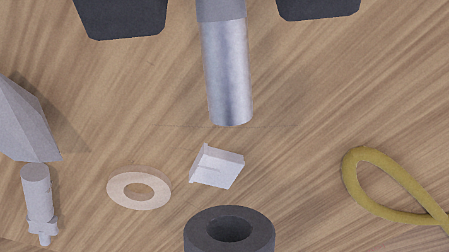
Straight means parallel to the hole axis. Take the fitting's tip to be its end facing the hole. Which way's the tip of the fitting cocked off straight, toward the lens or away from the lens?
Away

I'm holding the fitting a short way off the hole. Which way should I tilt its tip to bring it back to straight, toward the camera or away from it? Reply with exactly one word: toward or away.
toward

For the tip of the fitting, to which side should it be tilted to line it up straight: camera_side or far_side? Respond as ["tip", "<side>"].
["tip", "camera_side"]

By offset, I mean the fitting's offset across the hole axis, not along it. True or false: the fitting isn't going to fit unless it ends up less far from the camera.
True

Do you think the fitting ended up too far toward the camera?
No

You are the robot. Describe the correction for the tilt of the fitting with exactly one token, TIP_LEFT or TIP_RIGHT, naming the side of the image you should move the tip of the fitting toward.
TIP_LEFT
